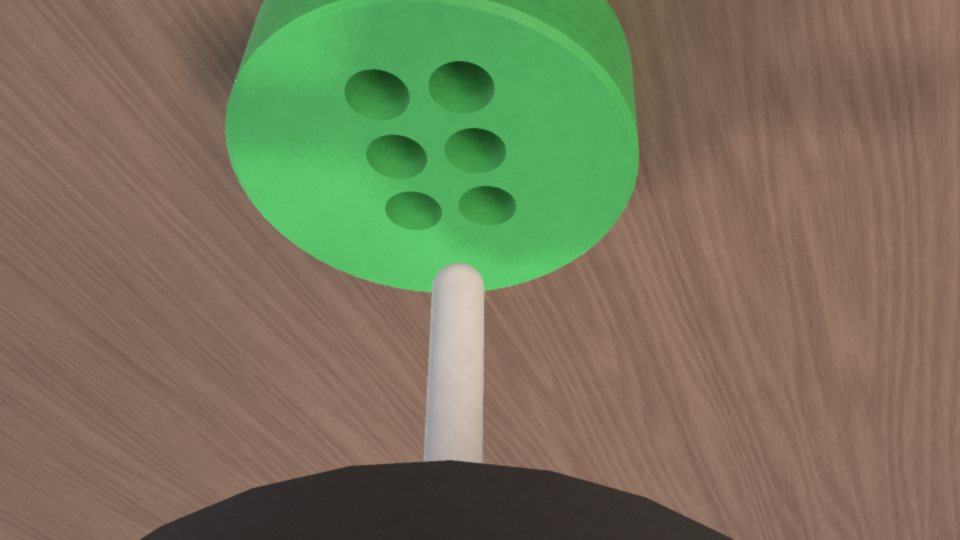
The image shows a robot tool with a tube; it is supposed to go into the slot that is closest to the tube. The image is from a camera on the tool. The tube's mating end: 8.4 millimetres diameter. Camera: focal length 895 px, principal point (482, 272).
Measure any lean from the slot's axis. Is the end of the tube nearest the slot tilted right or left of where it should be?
left
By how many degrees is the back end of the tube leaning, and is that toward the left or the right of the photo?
3°, toward the right.
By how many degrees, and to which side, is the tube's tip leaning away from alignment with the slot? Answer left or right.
3 degrees, left
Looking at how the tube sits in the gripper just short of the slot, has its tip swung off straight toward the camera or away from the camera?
Its tip has swung 4° toward the camera.
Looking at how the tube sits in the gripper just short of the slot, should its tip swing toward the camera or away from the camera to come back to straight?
Its tip should swing 4° away from the camera.
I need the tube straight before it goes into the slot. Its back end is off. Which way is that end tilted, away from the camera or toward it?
Away from the camera.
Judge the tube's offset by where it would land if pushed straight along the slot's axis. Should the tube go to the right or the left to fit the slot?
It should go to the right.
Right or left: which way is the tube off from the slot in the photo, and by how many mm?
Left, 1.2 mm
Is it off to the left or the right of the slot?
left
